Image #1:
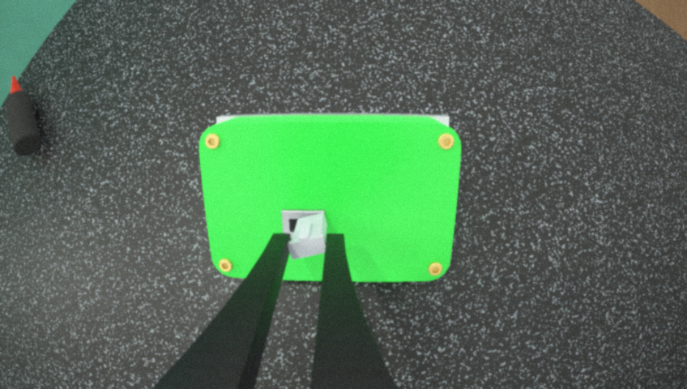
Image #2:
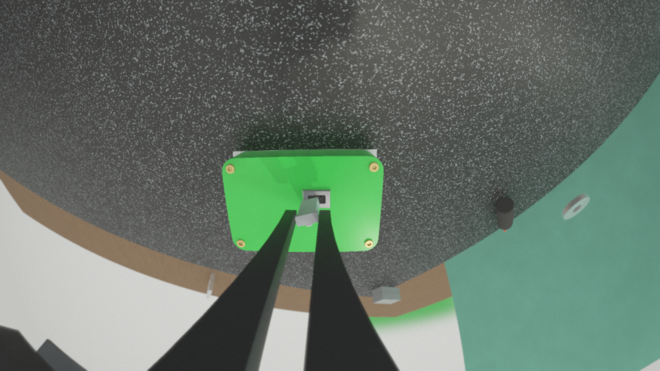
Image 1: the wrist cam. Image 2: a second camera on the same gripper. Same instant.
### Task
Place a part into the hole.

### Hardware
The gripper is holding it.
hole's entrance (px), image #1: (303, 225)
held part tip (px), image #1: (312, 221)
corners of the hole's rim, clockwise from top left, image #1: (288, 218), (316, 218), (317, 232), (289, 232)
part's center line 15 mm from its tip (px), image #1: (308, 240)
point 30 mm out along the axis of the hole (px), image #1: (288, 268)
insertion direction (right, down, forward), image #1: [0.03, -0.30, 0.95]
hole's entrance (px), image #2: (316, 199)
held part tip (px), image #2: (310, 202)
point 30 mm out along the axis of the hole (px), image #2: (315, 225)
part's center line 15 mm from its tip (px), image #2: (308, 214)
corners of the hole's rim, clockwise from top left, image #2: (307, 195), (325, 195), (325, 203), (307, 204)
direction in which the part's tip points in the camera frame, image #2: [0.00, -0.30, 0.95]
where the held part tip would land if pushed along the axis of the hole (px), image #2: (310, 202)
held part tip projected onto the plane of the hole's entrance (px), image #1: (312, 221)

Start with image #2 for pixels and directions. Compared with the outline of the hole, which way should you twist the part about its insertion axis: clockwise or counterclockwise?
Twist it clockwise.

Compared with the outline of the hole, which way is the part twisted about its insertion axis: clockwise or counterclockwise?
It's twisted counterclockwise.

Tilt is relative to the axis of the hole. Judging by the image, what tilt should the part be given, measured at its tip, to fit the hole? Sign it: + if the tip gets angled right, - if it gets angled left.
-2°

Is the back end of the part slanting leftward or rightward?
It slants leftward.

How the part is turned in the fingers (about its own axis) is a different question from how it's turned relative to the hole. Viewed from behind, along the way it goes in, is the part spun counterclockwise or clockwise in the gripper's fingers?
counterclockwise

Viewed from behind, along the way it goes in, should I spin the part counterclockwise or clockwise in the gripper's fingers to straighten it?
clockwise

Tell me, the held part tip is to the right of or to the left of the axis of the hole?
left

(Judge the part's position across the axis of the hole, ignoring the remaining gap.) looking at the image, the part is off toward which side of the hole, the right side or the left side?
the left side

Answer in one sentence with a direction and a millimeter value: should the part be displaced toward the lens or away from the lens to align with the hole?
It should be displaced 1.9 mm toward the lens.

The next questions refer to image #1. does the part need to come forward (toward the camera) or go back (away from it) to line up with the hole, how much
back, 2.5 mm

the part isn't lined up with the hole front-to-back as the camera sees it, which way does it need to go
back, away from the camera
